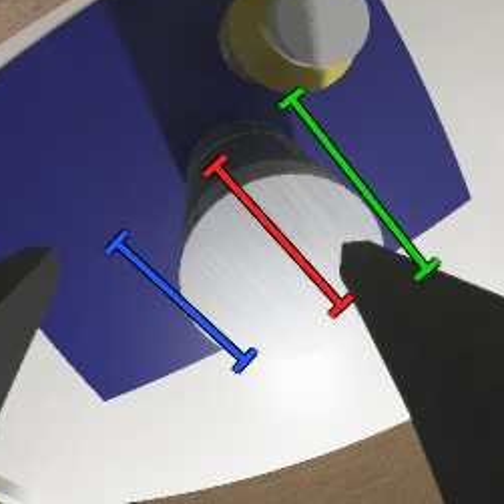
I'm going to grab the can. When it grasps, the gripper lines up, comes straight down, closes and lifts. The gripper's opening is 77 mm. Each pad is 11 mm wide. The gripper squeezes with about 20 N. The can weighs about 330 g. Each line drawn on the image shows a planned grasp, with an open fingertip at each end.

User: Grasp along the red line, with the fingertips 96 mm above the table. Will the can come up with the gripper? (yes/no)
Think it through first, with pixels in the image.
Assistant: Open fingertips: (215, 165) and (341, 305)
Way in: clear.
The fingers overlap it by 26 mm from their tips.
Width at the pads: 65 mm
Once gripped, the pads press on it head-on.
Weight: about 330 g
Center of mass: (260, 213), 3 mm horizontally from the middle of where it's gripped
The pads can hold that.
Answer: yes
